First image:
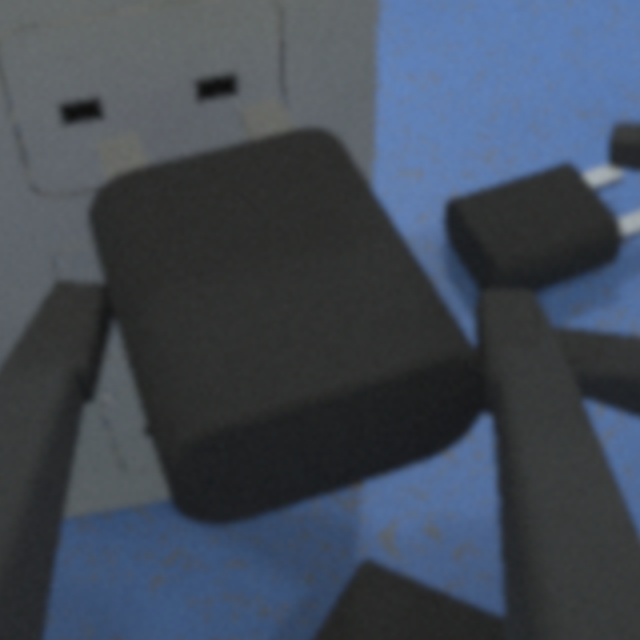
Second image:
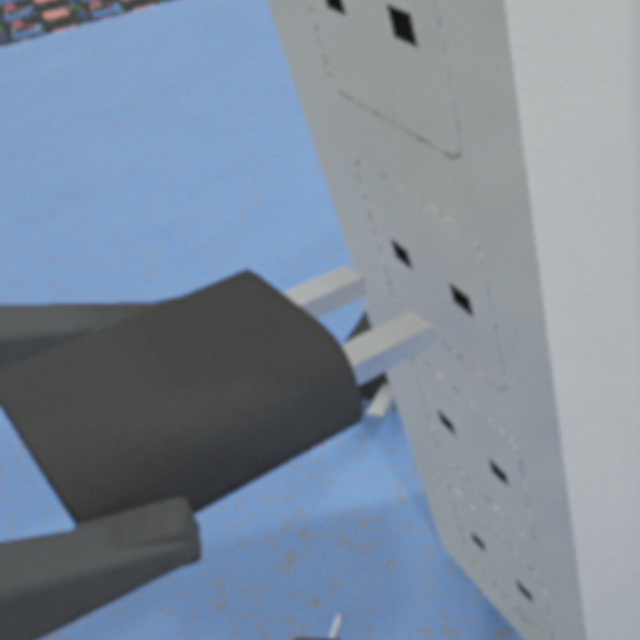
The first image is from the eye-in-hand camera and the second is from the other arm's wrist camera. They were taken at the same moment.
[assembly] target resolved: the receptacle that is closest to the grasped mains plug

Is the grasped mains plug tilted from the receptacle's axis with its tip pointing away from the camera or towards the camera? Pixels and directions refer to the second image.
Away
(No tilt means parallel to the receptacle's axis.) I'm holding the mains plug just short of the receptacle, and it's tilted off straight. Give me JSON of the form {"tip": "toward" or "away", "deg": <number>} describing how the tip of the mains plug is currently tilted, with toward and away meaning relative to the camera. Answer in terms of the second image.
{"tip": "away", "deg": 7}
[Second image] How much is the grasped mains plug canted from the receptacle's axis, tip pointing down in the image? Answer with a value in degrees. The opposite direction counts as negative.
1
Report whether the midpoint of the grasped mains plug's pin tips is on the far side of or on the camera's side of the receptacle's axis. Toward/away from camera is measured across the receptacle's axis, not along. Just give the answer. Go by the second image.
Camera's side
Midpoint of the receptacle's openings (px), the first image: [149, 99]
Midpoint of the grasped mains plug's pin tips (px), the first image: [189, 127]
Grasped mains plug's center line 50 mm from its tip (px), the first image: [300, 375]
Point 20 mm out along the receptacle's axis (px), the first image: [168, 185]
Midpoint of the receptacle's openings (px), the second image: [430, 276]
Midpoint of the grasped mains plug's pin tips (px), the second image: [390, 301]
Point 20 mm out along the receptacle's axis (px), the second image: [338, 321]
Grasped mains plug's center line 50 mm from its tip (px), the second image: [115, 433]
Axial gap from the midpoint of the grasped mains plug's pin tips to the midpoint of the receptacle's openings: 11.0 mm
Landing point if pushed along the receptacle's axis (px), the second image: [441, 276]
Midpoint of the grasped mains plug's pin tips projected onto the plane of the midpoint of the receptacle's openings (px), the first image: [177, 83]
